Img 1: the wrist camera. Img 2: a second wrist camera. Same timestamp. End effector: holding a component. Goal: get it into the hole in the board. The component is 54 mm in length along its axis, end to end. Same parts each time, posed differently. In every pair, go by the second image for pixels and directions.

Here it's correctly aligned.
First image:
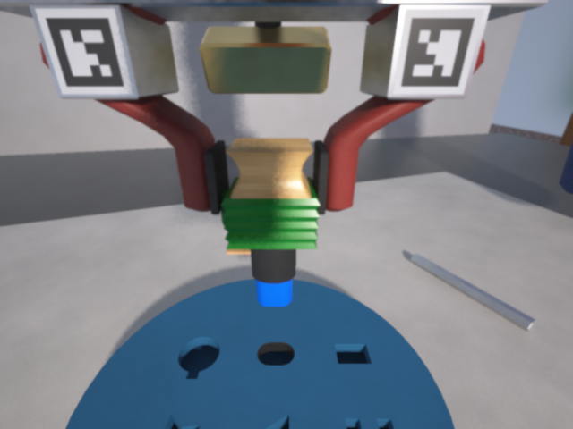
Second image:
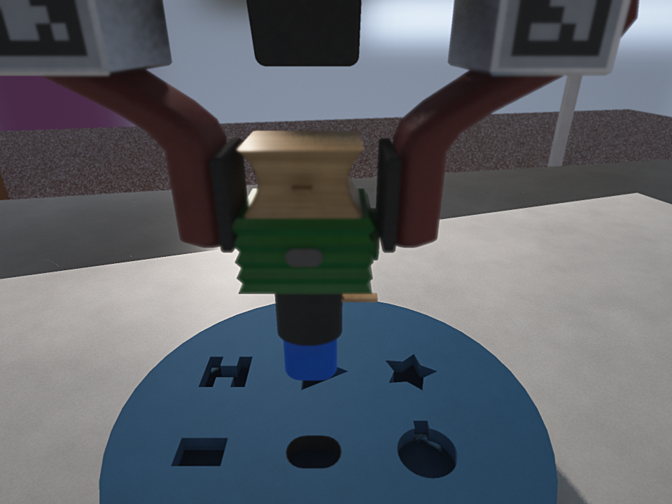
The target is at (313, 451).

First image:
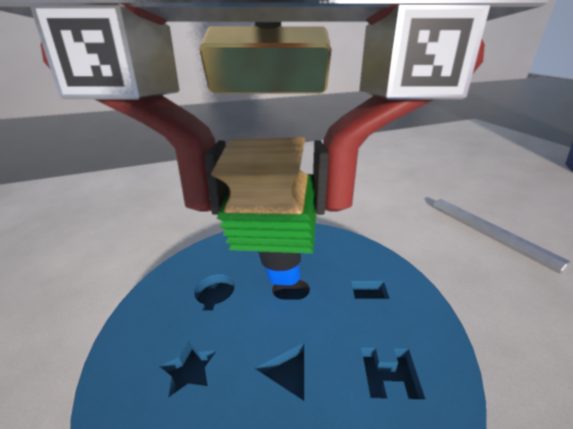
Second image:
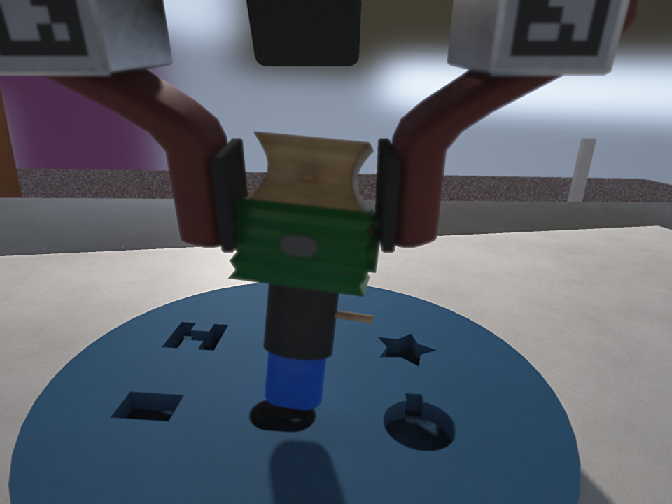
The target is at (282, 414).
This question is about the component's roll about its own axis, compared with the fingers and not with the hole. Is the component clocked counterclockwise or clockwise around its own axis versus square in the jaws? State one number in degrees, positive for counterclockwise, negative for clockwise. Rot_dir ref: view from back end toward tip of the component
-8
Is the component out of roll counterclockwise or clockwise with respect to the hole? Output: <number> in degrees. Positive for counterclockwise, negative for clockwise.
-6
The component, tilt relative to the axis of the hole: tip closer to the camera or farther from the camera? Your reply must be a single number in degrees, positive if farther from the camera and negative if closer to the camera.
-10
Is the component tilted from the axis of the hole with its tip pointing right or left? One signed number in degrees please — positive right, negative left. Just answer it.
-5

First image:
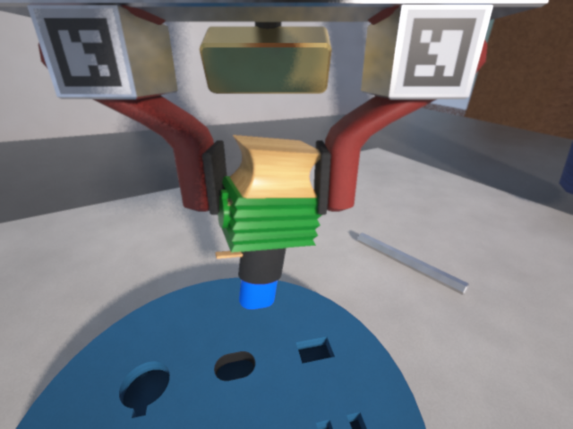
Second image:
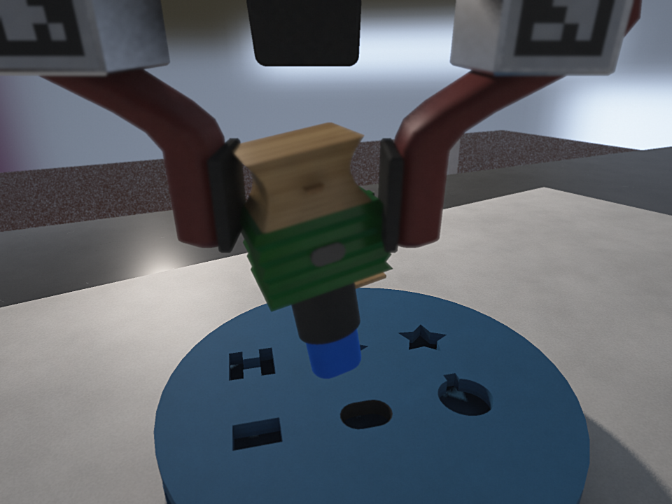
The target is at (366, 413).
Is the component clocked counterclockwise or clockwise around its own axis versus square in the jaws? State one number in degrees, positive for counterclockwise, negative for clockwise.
+22
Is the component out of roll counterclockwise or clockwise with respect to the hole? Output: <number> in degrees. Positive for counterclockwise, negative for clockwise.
+9
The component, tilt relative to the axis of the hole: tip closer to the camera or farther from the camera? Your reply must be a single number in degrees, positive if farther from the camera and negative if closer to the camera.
+6
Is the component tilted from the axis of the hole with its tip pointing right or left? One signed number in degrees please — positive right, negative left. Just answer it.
+7
